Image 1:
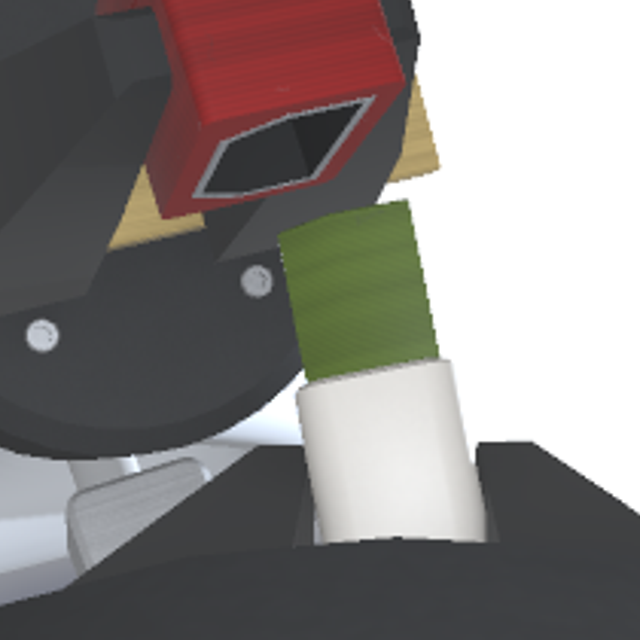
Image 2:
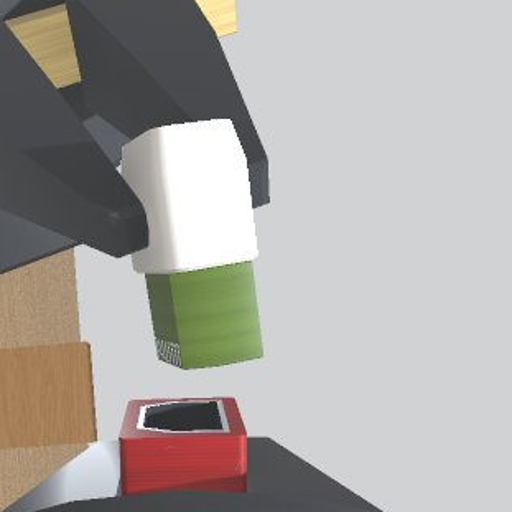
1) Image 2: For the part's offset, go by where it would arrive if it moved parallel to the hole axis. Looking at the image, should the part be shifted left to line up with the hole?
Yes
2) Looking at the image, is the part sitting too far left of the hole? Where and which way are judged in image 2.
No
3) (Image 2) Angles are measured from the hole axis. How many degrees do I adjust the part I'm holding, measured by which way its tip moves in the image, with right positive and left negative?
-7°
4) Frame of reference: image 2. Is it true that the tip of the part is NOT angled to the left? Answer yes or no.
yes
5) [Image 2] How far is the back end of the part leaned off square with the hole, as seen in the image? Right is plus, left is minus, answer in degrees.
-7°
